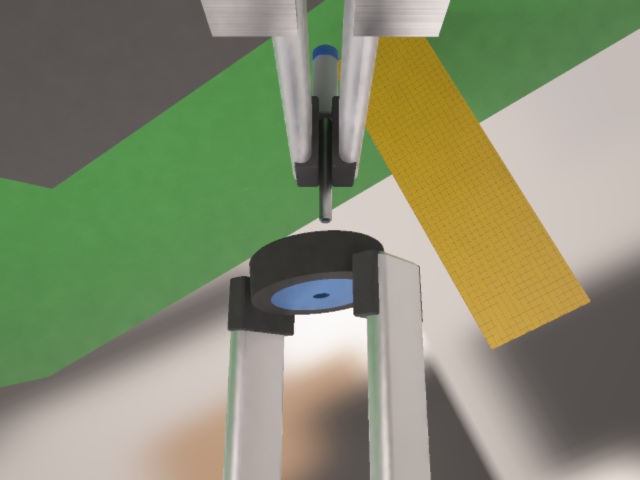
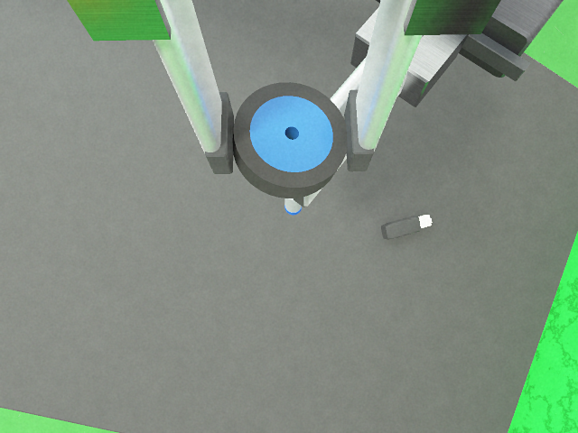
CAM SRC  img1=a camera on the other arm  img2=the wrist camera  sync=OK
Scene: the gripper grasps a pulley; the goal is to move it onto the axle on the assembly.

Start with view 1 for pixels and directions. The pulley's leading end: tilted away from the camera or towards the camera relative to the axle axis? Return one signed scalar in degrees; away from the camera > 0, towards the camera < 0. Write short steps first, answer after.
If it were straight, the pulley would be seen about 75° from end-on
It's seen about 69° from end-on
Its back end leans 75 - 69 = 6° towards the camera, so its leading end points away from the camera
Answer: 6
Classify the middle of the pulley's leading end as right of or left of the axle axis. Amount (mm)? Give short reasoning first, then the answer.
Leading end at (316, 257), axle at (325, 222)
Gap along the axis ≈ 12.3 mm
Pushed straight on, it lands at (316, 222)
Its miss has a component of 8.4 px left
Scale that way ≈ 2.91 px/mm
Offset = 8.4 / 2.91 = 2.9 mm
Answer: 2.9 mm left
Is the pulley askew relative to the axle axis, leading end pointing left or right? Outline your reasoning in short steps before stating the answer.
Leading end at (316, 257)
10 mm back along its center line: (320, 285)
If it were straight, that would be at (316, 286)
The difference has a component of 3.5 px right
At about 3.03 px/mm, that's 3.5 / 3.03 = 1.2 mm
Its back end leans asin(1.2 / 10) = 7° that way, so its leading end points left
Answer: left
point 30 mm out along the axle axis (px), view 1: (325, 309)
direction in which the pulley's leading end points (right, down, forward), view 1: [-0.12, -0.91, 0.40]
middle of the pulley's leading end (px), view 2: (286, 147)
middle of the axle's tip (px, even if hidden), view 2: (293, 162)
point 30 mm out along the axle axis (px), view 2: (293, 131)
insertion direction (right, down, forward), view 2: [0.00, 0.28, 0.96]
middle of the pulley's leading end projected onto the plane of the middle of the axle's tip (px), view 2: (287, 159)
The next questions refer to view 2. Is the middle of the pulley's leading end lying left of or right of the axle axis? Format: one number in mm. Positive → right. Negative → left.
-2.6
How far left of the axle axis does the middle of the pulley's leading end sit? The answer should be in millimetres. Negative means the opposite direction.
2.6
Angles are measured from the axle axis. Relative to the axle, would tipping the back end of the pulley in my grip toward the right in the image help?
No
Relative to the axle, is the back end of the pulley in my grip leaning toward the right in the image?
Yes
